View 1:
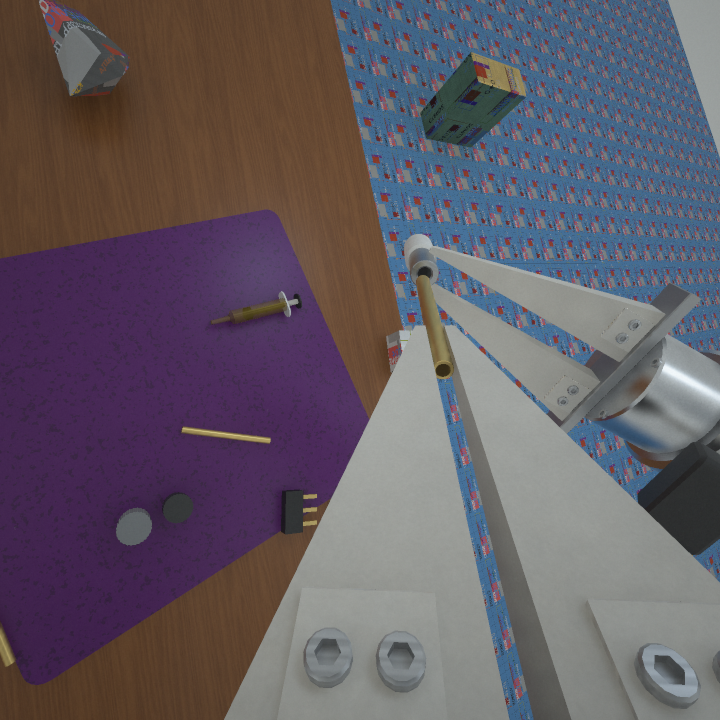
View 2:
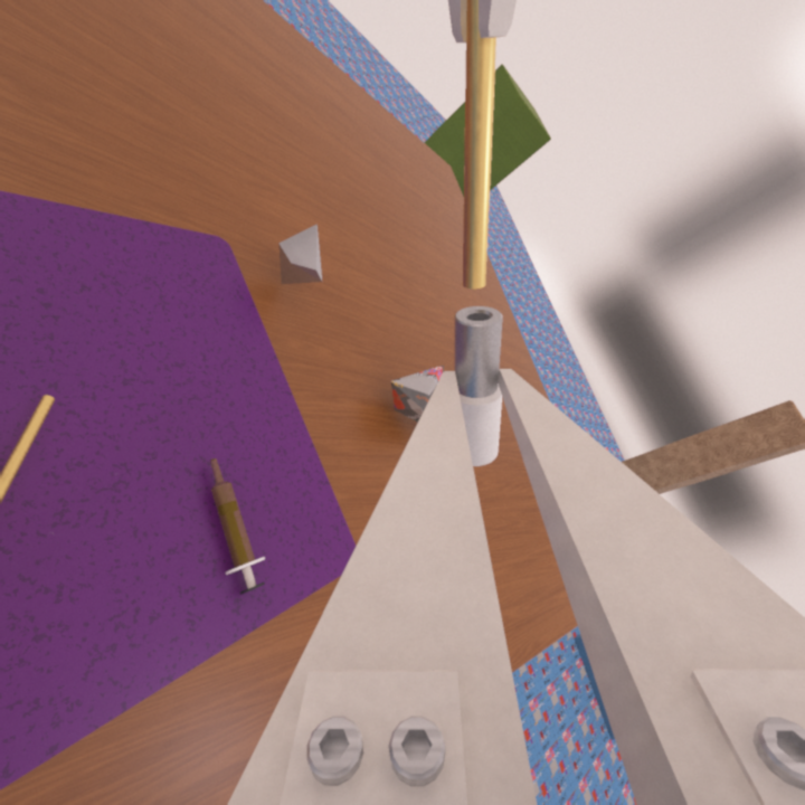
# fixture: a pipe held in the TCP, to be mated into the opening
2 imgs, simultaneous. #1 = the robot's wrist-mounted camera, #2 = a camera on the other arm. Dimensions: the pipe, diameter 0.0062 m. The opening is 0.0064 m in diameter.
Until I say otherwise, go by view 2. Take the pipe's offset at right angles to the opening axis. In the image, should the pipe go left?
No

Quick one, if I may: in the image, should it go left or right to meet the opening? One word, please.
right

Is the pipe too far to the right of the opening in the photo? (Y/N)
N
